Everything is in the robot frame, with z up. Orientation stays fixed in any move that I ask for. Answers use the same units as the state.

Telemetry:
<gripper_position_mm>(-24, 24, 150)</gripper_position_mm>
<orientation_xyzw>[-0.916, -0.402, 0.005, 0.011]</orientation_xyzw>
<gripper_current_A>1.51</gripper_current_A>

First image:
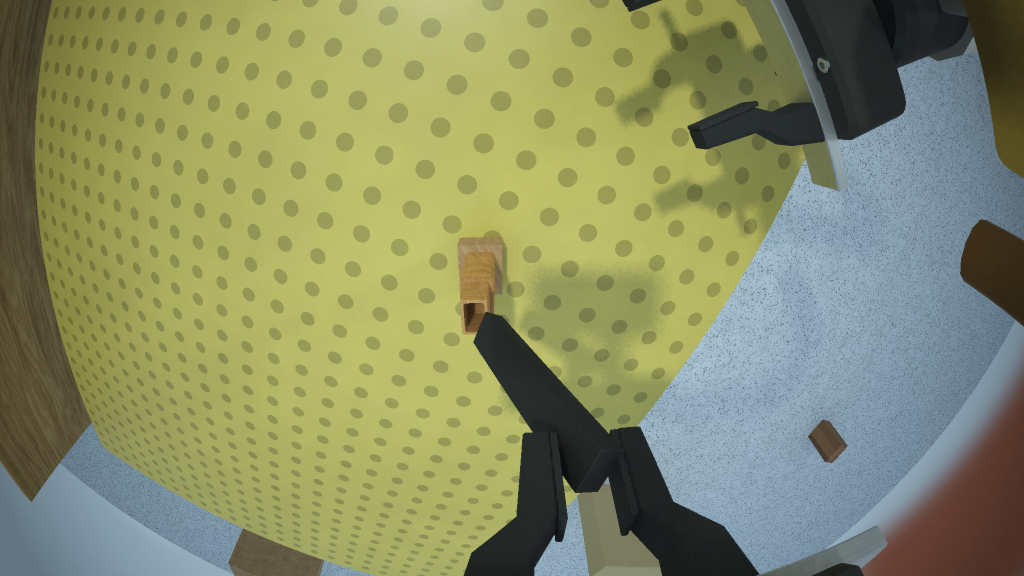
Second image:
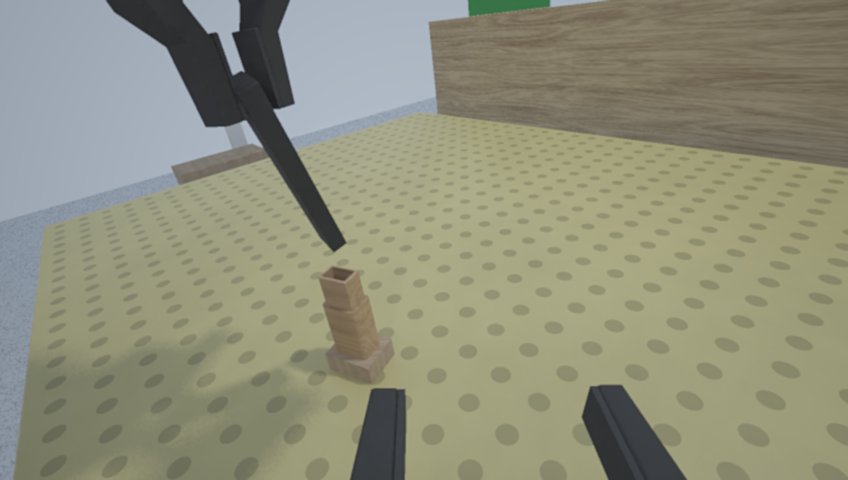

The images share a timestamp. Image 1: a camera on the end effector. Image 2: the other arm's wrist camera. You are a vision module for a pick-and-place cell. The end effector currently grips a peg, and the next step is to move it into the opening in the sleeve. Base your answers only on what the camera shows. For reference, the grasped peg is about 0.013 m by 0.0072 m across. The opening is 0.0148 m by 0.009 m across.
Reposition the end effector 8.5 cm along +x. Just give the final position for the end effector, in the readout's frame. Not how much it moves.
(61, 24, 150)
